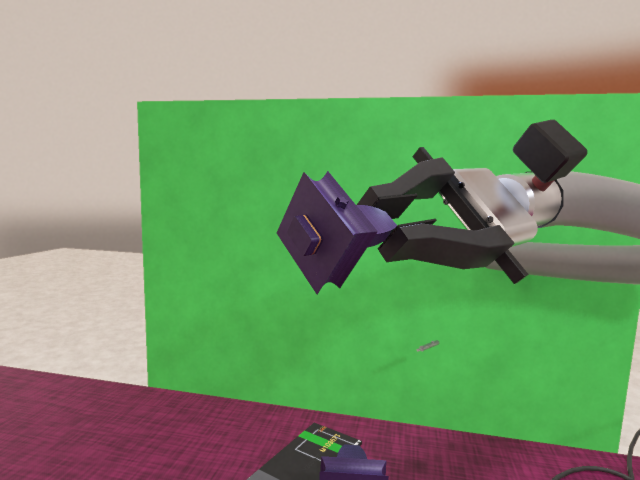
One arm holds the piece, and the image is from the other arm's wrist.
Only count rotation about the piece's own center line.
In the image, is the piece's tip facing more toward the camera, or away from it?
toward
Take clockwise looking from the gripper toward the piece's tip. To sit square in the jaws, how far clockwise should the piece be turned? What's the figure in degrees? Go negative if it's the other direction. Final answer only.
-6
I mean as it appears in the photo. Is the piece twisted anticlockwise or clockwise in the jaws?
anticlockwise
